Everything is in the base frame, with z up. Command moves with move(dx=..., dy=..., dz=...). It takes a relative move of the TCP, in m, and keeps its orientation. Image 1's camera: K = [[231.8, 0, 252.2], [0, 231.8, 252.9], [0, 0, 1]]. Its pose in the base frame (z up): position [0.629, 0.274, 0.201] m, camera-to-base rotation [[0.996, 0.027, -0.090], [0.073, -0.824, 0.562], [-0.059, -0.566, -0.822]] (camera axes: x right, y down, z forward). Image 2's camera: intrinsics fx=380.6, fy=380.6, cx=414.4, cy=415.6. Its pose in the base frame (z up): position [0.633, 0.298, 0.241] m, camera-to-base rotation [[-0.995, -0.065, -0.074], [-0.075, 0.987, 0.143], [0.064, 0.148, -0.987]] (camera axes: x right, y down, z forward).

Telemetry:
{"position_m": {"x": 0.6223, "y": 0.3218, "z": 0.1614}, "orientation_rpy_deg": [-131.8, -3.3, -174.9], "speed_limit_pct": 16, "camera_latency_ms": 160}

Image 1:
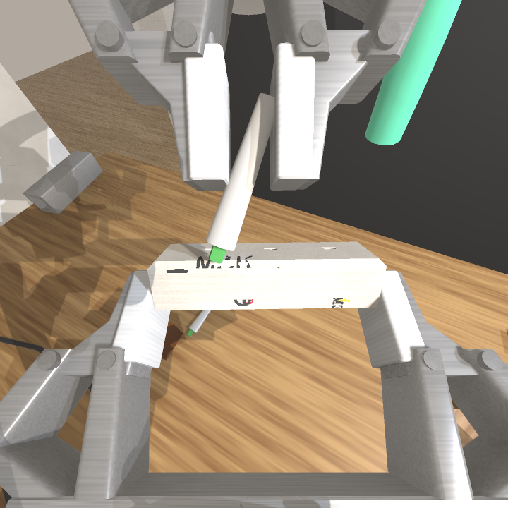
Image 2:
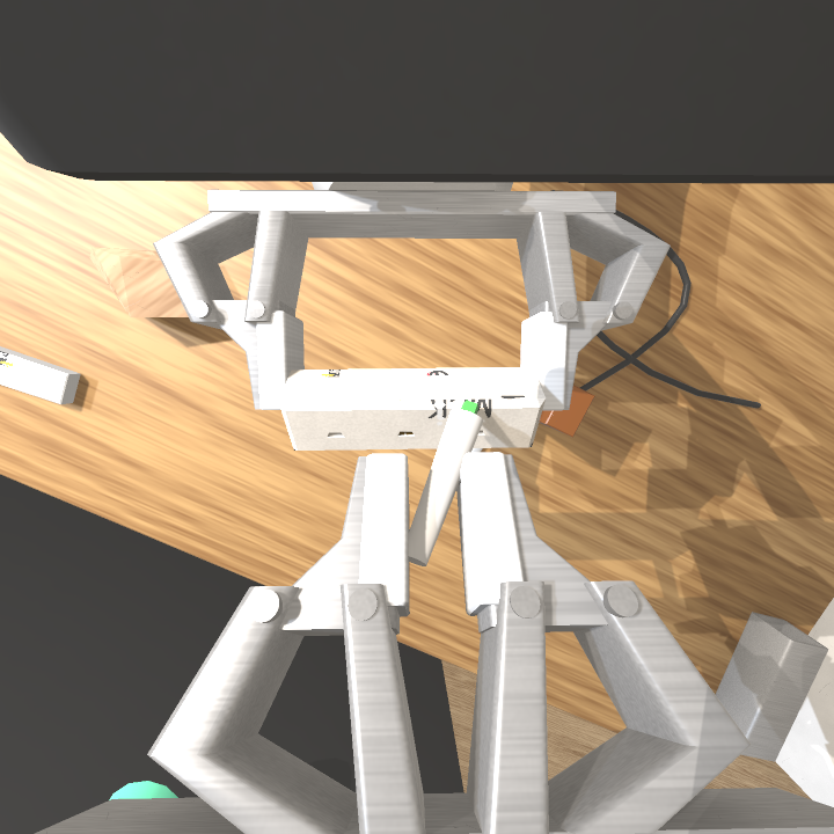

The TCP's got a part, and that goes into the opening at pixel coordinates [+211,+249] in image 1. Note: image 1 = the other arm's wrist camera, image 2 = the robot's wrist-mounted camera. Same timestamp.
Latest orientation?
[-131.8, -3.3, -174.9]
